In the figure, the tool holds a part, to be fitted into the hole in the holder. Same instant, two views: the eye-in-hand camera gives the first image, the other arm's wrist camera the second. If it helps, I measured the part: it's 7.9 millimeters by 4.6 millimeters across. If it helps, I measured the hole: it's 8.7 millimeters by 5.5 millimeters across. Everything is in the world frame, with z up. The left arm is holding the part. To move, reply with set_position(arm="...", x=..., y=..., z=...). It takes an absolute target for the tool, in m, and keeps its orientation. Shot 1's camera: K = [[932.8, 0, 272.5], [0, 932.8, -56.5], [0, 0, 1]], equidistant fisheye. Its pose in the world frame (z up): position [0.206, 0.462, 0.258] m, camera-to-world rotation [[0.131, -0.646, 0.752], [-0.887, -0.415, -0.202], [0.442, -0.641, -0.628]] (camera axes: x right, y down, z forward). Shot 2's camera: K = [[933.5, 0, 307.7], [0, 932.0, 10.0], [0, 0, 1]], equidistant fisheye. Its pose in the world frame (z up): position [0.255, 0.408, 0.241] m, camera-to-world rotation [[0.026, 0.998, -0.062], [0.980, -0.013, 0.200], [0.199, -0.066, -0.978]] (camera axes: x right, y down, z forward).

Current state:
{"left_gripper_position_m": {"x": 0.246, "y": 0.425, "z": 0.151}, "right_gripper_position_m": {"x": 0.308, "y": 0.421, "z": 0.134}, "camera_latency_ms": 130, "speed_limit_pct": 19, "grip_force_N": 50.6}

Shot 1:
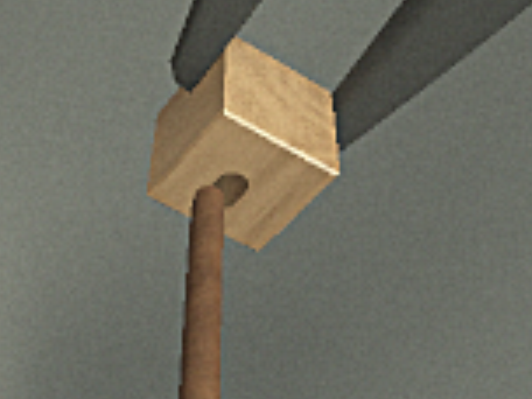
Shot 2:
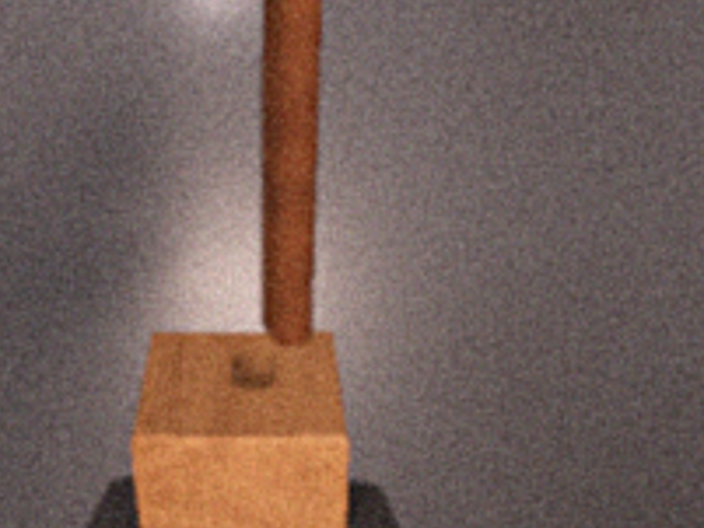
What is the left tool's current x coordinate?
0.246 m

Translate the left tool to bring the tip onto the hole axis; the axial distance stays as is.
set_position(arm="left", x=0.246, y=0.421, z=0.150)

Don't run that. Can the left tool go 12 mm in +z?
set_position(arm="left", x=0.246, y=0.425, z=0.163)
